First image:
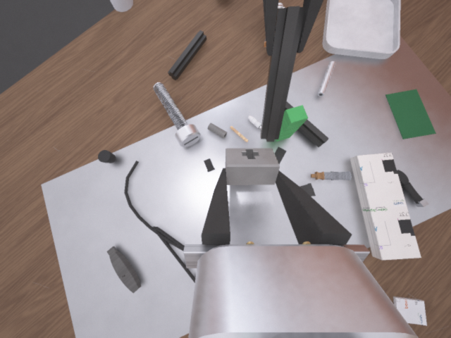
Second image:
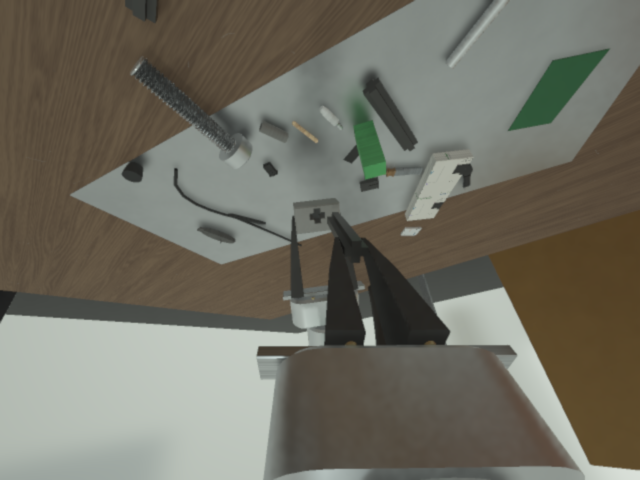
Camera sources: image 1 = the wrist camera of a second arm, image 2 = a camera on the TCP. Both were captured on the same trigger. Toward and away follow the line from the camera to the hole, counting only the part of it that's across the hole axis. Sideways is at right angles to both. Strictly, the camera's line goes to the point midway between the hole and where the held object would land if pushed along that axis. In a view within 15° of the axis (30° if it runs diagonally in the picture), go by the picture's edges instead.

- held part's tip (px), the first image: (269, 137)
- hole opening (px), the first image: (250, 153)
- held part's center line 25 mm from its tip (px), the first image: (273, 114)
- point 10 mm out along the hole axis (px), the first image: (251, 146)
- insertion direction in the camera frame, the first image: [0.00, 0.76, 0.65]
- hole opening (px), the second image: (317, 216)
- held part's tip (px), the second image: (334, 219)
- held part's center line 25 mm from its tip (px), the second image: (338, 225)
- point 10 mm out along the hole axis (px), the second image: (318, 218)
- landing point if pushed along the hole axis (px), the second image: (331, 214)
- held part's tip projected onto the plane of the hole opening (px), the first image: (265, 154)

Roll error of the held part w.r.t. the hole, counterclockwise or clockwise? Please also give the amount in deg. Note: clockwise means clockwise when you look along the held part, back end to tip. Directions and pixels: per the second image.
5.9 degrees clockwise

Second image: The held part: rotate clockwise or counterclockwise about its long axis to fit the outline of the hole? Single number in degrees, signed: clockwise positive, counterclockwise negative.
-5.9

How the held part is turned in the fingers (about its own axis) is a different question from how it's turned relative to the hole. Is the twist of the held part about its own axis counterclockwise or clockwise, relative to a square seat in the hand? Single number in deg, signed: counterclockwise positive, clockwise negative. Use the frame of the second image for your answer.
0.0

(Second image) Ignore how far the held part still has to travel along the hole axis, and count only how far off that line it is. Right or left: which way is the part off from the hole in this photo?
It's off to the right.

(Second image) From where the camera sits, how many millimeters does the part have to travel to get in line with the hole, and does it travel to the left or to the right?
15.9 mm, to the left

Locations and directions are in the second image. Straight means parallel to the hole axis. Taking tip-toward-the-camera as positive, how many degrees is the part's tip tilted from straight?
-3.1 degrees

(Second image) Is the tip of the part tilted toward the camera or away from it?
away
